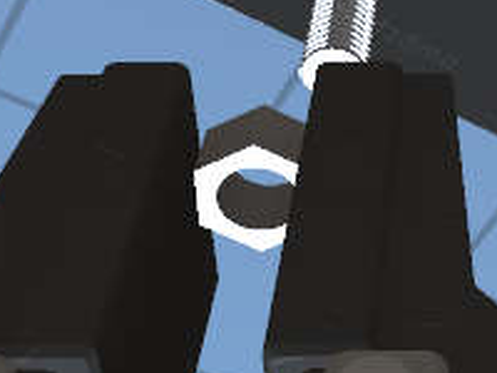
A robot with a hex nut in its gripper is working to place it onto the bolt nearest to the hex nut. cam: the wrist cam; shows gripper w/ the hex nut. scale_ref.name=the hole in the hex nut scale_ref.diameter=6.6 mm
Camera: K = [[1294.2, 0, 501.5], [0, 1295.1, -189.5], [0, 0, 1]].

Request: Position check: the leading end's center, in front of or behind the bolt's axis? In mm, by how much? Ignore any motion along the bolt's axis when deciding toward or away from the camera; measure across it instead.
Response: Behind, 4 mm
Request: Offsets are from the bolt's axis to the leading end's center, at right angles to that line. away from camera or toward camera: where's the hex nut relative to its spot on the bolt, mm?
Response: away from camera, 4 mm
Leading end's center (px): [267, 154]
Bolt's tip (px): [333, 74]
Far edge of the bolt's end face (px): [327, 100]
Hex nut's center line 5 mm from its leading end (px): [258, 198]
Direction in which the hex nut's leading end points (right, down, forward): [-0.01, -0.45, 0.89]
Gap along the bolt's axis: 7 mm
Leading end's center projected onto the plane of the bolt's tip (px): [279, 100]
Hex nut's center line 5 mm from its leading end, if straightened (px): [258, 198]
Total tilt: 0.0°
